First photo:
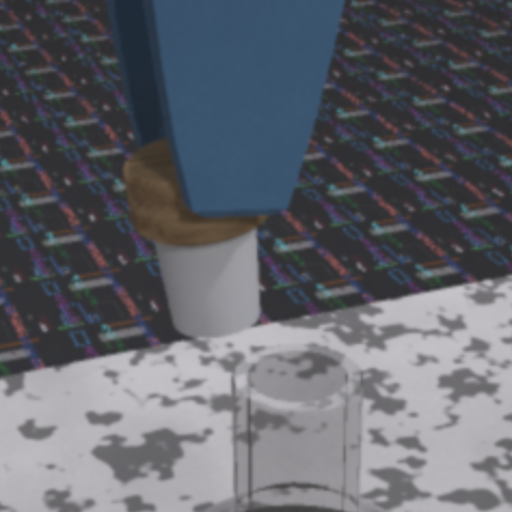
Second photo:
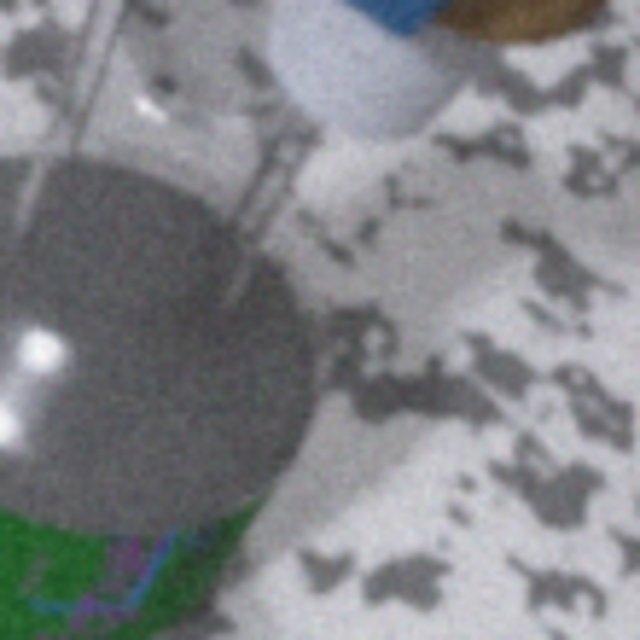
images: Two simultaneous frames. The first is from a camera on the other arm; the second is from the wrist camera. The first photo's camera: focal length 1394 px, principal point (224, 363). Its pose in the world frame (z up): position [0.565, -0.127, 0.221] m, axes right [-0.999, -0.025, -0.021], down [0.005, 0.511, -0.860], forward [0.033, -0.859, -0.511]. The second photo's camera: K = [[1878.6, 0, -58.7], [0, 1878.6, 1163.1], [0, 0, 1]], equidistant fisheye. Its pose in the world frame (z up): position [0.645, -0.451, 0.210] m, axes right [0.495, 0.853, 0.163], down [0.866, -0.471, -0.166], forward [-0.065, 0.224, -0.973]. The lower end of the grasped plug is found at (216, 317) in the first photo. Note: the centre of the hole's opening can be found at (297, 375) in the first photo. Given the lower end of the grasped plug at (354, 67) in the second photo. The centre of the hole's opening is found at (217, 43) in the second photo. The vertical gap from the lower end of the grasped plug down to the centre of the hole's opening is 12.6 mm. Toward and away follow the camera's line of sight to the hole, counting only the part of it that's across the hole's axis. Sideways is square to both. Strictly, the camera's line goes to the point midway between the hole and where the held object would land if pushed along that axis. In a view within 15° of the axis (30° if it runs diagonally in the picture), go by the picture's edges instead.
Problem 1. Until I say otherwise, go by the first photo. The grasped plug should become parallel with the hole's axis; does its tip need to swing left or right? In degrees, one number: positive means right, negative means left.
-6
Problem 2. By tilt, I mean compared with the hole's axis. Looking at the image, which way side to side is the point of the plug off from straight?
Right
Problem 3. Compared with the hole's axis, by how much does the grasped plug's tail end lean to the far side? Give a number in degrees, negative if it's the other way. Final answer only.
1
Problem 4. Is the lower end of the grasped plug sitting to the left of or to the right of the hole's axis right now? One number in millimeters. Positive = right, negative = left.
-14.6
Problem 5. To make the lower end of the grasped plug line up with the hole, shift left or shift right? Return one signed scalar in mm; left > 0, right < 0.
-14.6
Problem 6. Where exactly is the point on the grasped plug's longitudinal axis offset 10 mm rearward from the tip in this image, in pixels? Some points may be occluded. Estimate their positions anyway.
(209, 267)
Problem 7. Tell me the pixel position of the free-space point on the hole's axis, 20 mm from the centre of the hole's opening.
(297, 280)
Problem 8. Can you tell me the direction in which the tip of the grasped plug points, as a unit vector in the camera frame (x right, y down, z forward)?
[0.12, 0.86, 0.49]
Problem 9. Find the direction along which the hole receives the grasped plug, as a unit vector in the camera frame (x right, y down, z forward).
[0.02, 0.86, 0.51]
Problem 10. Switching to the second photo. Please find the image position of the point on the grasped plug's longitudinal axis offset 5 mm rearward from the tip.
(378, 34)
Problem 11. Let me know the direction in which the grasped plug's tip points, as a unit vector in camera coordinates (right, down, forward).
[-0.20, 0.07, 0.98]
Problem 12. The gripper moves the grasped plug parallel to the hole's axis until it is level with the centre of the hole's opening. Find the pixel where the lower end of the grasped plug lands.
(307, 156)
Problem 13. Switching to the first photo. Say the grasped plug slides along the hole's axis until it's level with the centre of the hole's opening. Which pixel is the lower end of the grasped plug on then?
(218, 376)
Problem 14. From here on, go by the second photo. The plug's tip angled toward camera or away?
away
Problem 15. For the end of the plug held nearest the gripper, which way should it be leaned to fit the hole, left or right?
left
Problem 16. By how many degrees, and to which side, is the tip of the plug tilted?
4° to the left
